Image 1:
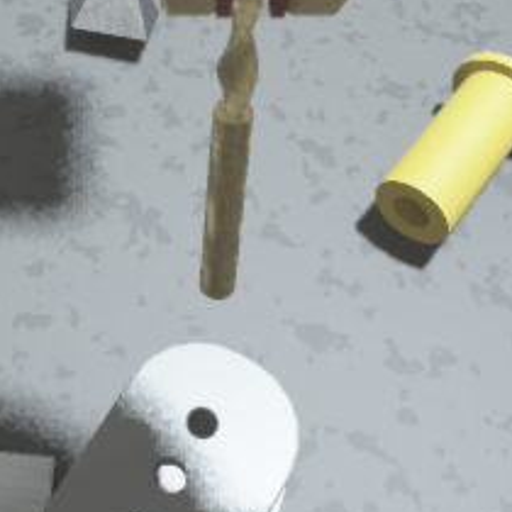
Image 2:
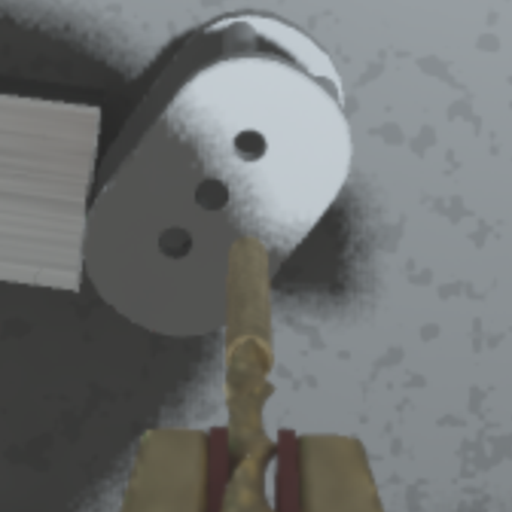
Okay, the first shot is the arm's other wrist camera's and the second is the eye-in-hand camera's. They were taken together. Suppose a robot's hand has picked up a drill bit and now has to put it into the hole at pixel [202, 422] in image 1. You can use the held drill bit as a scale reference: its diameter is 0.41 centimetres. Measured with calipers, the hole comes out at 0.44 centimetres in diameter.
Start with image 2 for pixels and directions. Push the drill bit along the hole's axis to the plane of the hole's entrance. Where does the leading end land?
[246, 124]
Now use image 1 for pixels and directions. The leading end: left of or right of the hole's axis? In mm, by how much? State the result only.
1 mm left
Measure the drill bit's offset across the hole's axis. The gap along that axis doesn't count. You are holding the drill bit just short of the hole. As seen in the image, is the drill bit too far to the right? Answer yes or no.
No
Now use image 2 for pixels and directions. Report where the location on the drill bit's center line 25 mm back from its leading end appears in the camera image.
[249, 349]
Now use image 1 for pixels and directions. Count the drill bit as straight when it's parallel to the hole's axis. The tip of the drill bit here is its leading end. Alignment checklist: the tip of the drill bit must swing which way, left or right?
left
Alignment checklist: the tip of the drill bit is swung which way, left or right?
right
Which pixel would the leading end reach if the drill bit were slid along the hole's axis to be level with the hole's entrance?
[197, 400]
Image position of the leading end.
[216, 288]
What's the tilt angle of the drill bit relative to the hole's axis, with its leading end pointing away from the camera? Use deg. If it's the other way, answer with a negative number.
-11
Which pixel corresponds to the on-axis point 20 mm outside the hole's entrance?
[213, 357]
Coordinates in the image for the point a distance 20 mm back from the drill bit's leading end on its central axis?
[228, 162]
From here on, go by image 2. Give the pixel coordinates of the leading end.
[247, 254]
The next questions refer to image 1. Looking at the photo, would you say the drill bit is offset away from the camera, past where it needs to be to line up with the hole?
Yes
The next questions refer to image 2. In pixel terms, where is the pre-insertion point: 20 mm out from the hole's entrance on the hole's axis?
[250, 224]
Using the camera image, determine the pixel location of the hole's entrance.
[249, 146]
